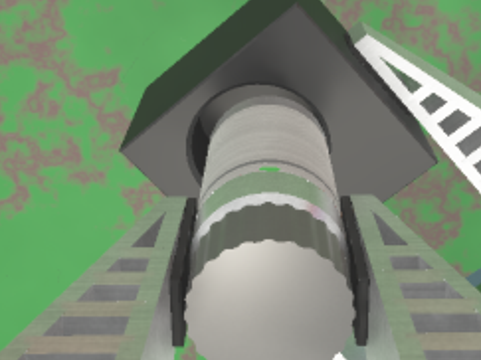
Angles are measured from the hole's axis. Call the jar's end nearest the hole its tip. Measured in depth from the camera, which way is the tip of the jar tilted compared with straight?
Away from the camera
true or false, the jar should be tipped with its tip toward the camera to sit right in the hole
true
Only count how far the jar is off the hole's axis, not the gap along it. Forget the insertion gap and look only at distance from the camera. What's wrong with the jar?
Too close to the camera.
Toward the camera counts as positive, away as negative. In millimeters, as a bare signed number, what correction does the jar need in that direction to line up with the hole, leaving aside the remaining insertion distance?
-6.7
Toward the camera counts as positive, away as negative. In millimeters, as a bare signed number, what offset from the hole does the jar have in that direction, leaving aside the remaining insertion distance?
6.7
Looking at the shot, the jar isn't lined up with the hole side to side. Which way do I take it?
Left
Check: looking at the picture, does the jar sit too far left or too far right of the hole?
Too far right
